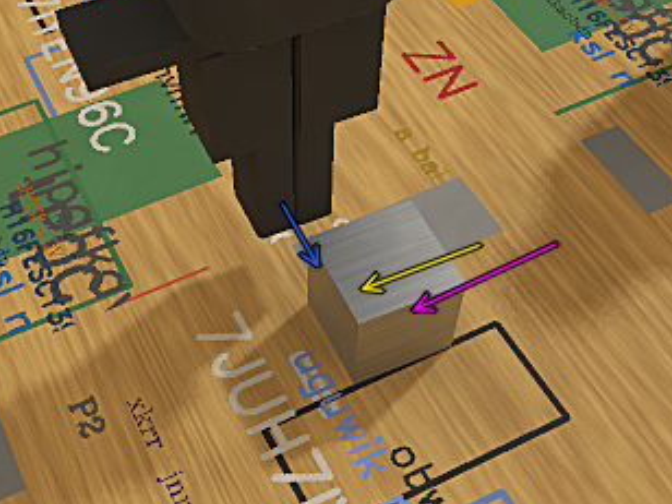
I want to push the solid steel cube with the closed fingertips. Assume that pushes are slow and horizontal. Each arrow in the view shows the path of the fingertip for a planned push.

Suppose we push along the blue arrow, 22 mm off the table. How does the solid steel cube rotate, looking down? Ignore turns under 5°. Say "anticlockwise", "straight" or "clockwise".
anticlockwise
